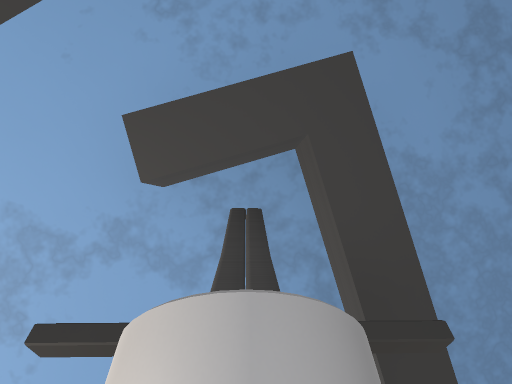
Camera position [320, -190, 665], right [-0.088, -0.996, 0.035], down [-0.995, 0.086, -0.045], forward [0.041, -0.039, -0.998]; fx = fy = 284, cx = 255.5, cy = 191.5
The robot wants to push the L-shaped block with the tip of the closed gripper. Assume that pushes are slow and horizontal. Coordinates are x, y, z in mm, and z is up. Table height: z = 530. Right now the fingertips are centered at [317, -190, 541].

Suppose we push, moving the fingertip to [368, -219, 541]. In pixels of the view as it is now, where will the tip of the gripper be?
[301, 91]

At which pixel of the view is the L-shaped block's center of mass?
[312, 194]

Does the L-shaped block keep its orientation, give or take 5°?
No

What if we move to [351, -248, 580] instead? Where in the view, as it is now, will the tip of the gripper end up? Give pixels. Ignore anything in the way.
[423, 91]
